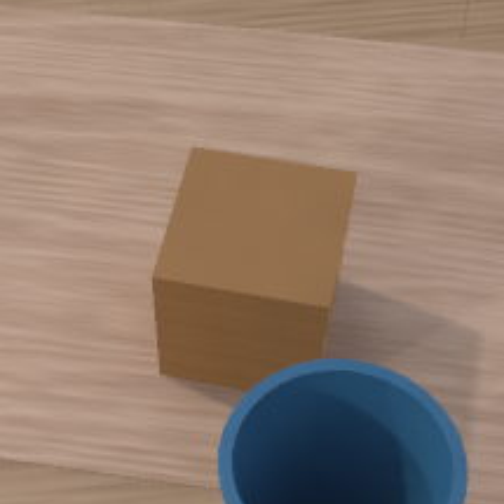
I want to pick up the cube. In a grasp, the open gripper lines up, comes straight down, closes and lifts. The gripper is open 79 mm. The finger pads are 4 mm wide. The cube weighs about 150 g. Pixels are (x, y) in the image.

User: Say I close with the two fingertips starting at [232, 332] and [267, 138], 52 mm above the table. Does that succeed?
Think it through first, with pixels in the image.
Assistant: Way in: clear.
The fingers overlap it by 3 mm from their tips.
Width at the pads: 54 mm
Once gripped, the pads press on it head-on.
Weight: about 150 g
Center of mass: [254, 278], 2 mm horizontally from the middle of where it's gripped
The pads can hold that.
Answer: Yes
